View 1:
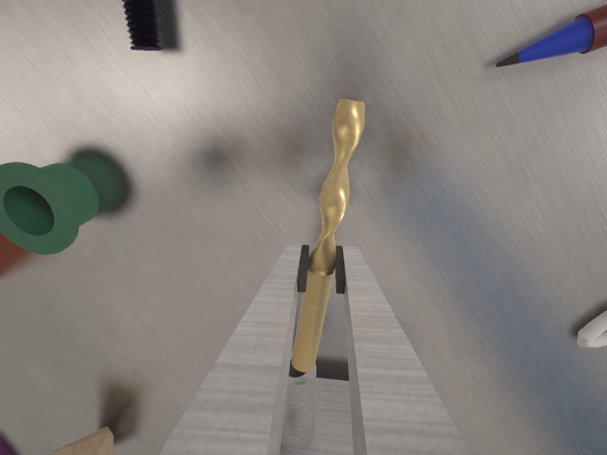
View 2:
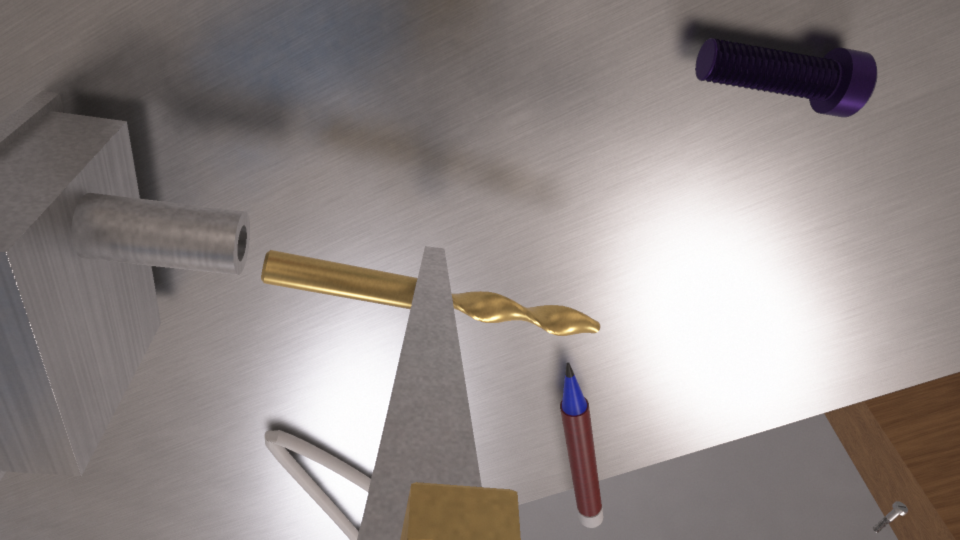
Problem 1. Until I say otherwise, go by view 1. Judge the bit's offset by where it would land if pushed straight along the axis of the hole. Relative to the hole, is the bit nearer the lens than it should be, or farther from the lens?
Nearer
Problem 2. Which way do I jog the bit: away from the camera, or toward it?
away
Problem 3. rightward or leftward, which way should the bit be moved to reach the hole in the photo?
leftward
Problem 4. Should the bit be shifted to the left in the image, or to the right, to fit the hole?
It should be shifted to the left.
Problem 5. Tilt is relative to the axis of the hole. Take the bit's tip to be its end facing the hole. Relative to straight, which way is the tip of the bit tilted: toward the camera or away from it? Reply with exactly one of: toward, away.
toward
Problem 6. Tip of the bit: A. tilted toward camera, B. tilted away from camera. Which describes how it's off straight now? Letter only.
A
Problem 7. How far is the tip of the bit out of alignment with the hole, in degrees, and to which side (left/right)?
8.2 degrees, left
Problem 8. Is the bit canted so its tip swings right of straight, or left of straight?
Left
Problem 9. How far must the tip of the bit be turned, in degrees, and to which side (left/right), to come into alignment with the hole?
8.2 degrees, right
